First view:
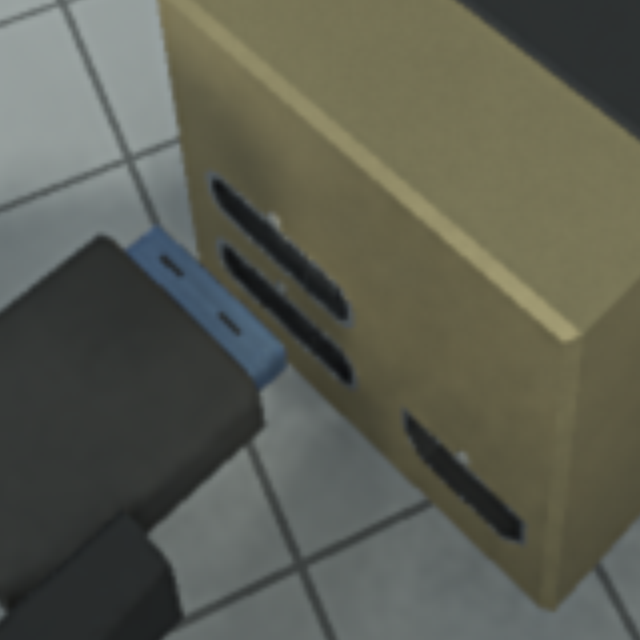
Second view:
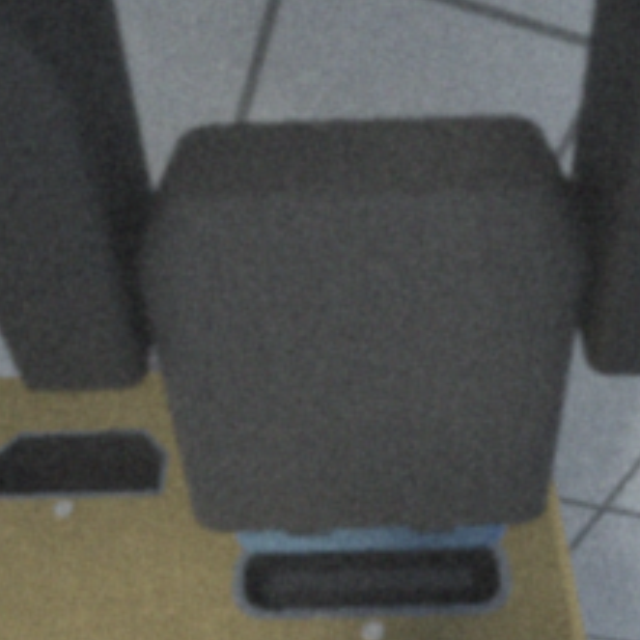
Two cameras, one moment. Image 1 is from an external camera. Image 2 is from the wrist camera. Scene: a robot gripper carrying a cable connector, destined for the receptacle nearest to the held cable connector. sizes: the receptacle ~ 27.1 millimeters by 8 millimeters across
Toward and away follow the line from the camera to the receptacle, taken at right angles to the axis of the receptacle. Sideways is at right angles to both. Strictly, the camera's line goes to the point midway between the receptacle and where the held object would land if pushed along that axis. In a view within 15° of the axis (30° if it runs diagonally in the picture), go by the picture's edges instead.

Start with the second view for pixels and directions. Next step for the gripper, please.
It's lined up and straight, so slide it straight in.
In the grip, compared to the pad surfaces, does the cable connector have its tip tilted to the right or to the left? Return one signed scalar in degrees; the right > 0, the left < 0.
0
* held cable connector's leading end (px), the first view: (220, 294)
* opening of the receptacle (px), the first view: (278, 247)
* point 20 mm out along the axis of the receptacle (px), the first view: (159, 347)
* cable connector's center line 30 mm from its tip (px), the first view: (29, 455)
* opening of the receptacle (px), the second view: (371, 574)
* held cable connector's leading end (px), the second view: (370, 520)
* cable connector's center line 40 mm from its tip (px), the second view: (360, 181)
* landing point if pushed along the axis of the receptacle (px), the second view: (372, 577)
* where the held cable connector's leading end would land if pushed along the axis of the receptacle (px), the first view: (278, 246)
